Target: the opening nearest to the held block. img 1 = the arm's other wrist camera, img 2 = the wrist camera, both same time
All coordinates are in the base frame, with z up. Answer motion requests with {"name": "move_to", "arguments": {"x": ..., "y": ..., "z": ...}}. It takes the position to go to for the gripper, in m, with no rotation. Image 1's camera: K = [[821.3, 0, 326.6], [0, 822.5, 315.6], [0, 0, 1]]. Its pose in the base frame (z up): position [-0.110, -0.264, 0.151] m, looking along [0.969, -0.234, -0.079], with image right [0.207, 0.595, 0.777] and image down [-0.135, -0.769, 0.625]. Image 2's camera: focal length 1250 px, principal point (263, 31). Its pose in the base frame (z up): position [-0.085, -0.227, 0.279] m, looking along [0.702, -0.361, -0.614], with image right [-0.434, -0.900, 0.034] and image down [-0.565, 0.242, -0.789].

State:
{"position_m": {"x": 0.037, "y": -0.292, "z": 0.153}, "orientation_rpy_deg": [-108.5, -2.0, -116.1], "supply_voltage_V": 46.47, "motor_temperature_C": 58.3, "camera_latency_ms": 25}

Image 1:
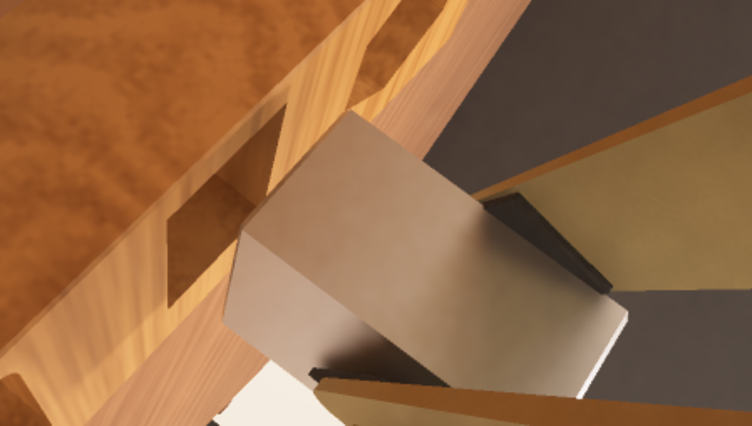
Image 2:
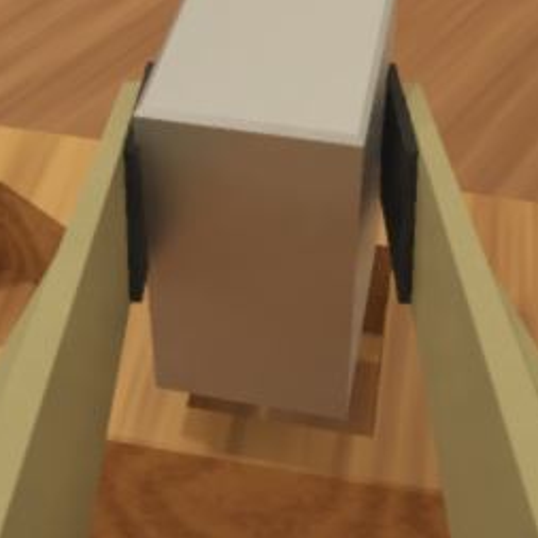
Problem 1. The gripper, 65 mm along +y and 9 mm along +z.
{"name": "move_to", "arguments": {"x": 0.037, "y": -0.227, "z": 0.162}}
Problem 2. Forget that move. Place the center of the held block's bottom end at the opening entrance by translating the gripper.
{"name": "move_to", "arguments": {"x": 0.039, "y": -0.298, "z": 0.144}}
